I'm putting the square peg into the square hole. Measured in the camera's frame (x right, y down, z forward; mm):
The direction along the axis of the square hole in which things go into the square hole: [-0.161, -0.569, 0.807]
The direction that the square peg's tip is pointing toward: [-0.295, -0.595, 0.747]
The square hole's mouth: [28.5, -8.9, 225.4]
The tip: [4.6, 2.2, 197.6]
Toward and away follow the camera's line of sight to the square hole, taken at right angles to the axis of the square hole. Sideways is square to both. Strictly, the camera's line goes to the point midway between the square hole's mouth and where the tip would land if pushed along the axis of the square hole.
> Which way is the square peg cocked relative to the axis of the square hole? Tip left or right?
left

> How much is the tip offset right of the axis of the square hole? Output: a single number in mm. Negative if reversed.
-24.0

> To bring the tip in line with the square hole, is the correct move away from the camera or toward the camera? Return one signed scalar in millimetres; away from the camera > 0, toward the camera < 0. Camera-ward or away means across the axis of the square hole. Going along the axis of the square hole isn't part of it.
+16.4

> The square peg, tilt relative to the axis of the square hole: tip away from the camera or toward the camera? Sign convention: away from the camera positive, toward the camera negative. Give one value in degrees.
-6
